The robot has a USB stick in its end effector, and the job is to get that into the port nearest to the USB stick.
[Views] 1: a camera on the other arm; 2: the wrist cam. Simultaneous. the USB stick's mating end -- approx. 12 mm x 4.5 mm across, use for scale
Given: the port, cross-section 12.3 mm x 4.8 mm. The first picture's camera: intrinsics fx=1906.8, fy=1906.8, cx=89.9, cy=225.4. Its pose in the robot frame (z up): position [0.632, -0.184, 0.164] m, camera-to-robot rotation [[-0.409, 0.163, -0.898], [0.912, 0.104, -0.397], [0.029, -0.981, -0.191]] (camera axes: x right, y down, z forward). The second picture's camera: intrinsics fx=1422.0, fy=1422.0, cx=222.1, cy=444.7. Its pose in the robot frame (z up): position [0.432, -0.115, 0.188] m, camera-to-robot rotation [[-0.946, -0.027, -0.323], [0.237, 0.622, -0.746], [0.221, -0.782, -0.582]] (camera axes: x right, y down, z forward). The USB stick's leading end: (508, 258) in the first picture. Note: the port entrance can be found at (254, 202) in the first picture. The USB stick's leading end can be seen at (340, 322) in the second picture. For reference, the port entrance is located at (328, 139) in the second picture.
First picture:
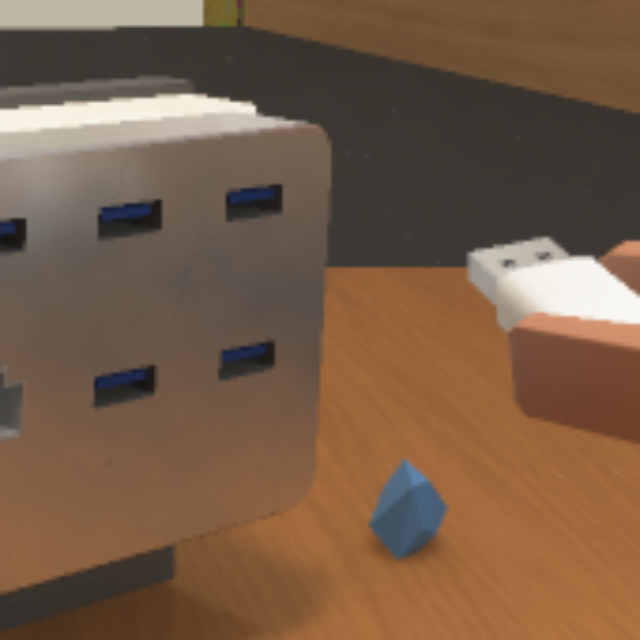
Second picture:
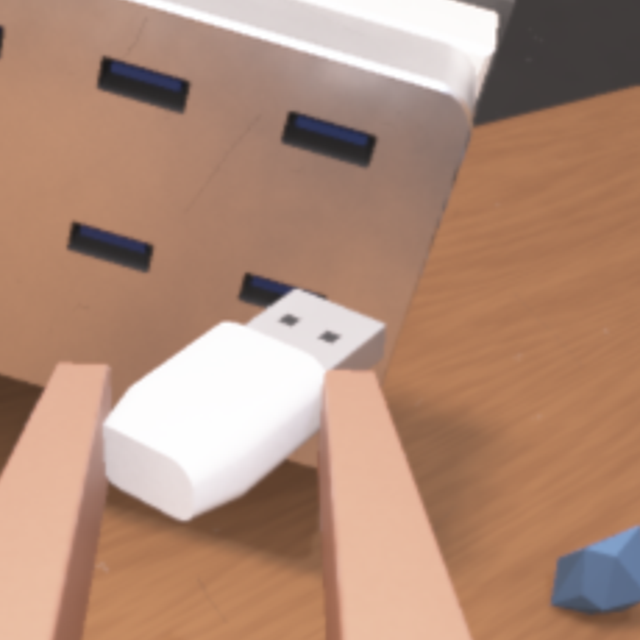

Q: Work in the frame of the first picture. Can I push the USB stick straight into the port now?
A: No. Tilt the USB stick's rear end 17° up in the image and 24° farther from the camera, pivoting on its tip. Roll it 12° clockwise, as seen from its rear end. Move the USB stick 7.5 mm closer to the camera. Then slide it straight in.
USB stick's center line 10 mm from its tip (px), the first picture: (540, 287)
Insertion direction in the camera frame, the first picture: [-0.66, -0.16, 0.74]
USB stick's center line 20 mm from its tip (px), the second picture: (224, 411)
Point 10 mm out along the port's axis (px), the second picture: (319, 169)
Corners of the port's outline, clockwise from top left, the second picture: (288, 109), (378, 136), (368, 169), (279, 143)
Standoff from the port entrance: 42.3 mm
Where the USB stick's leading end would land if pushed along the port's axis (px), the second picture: (376, 168)
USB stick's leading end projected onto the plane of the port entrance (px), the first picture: (286, 211)
